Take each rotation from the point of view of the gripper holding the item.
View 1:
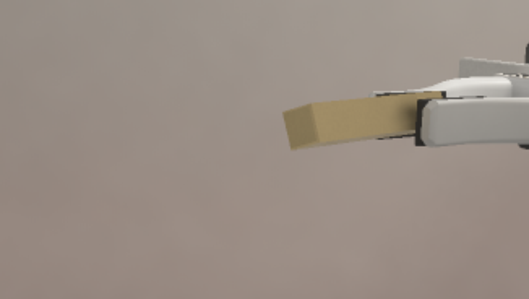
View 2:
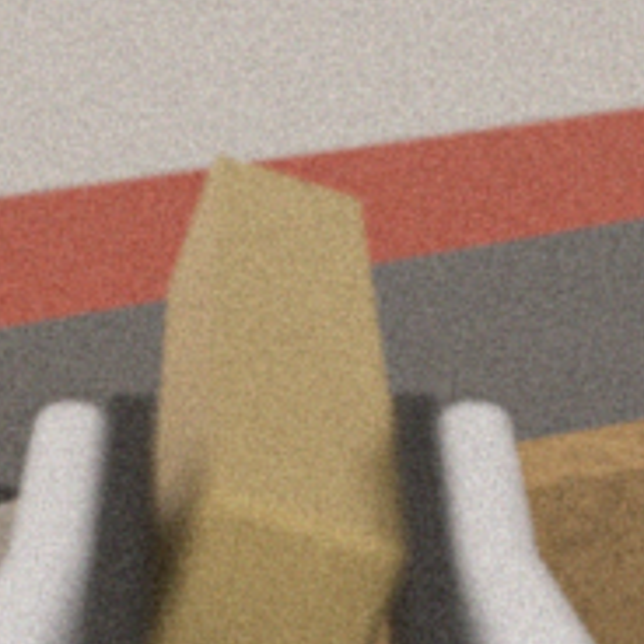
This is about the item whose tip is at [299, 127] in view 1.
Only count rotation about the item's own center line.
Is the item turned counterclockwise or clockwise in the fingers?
clockwise
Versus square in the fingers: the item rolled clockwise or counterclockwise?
clockwise
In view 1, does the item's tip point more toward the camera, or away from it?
toward
